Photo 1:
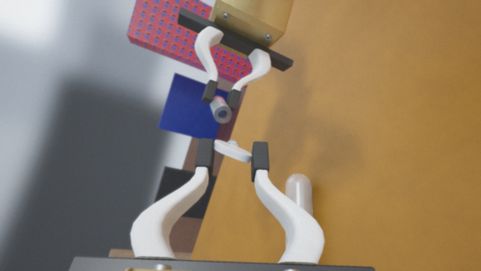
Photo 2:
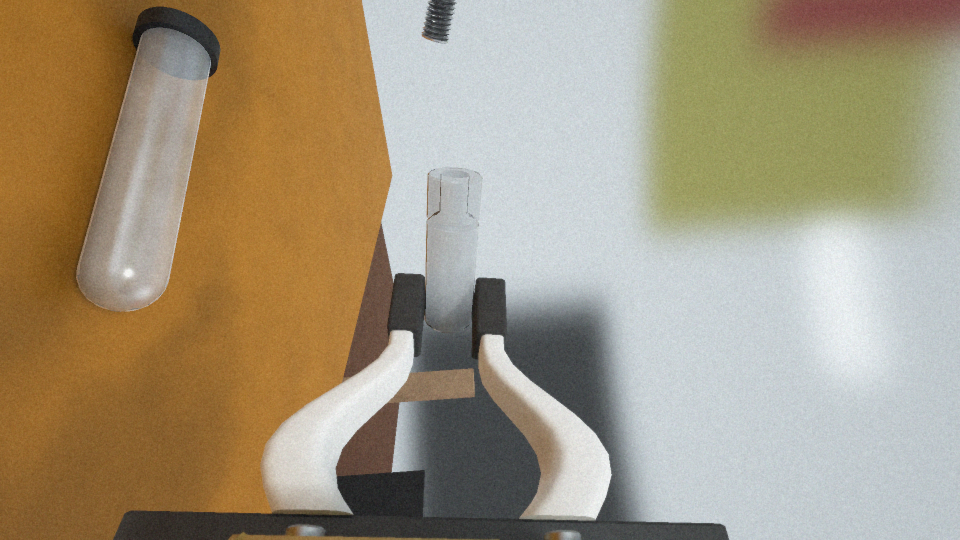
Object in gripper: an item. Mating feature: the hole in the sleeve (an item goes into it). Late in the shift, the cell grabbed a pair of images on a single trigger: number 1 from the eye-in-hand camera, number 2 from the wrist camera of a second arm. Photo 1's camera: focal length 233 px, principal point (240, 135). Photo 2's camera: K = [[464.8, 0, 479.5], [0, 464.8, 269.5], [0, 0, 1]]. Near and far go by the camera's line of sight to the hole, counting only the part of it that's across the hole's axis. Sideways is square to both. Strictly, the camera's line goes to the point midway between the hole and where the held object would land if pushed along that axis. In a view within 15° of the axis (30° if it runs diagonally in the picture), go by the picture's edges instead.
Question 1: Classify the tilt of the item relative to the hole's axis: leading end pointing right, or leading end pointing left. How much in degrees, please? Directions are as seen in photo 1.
Right, 2°

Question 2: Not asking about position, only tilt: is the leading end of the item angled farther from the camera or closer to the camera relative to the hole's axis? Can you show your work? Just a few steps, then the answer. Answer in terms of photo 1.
Leading end at (231, 144)
20 mm back along its center line: (232, 151)
If it were straight, that would be at (238, 159)
The difference has a component of 9.1 px closer to the camera
At about 1.86 px/mm, that's 9.1 / 1.86 = 4.9 mm
Its tail end leans asin(4.9 / 20) = 14° that way, so its leading end points farther from the camera
Answer: Farther

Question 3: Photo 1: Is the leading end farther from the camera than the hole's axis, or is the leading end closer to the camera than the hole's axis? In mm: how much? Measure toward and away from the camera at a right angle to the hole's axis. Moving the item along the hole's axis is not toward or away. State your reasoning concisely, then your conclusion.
Photo 1: leading end at (231, 144), hole at (223, 114)
Photo 2: leading end at (434, 39), hole at (455, 174)
Let g be the gap along the axis, d the offset away from photo 1's camera, and s the offset to the right in photo 1
s ≈ -2.9 mm
In photo 1 it looks 17.3 mm out along the axis: 0.27 g + 0.96 d + 0.03 s = 17.3
In photo 2 it looks 27.4 mm out along the axis: 0.97 g + 0.18 d - 0.18 s = 27.4
Solving: g = 25.7 mm, d = 10.9 mm
Answer: Farther, 10.9 mm
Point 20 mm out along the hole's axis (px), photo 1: (227, 123)
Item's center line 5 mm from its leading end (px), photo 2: (440, 13)
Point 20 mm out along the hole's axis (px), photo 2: (459, 74)
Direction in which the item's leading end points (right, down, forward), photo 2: [-0.27, 0.79, 0.55]
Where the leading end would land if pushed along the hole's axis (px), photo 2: (431, 161)
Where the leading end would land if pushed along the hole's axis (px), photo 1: (225, 130)

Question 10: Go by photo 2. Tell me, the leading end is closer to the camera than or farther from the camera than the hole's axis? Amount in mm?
Farther, 9.8 mm

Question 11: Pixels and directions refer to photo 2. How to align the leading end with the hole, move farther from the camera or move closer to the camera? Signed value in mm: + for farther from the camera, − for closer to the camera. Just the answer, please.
-9.8

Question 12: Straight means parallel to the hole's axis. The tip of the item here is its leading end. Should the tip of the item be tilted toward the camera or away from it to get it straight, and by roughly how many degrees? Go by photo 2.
Toward the camera, 9°
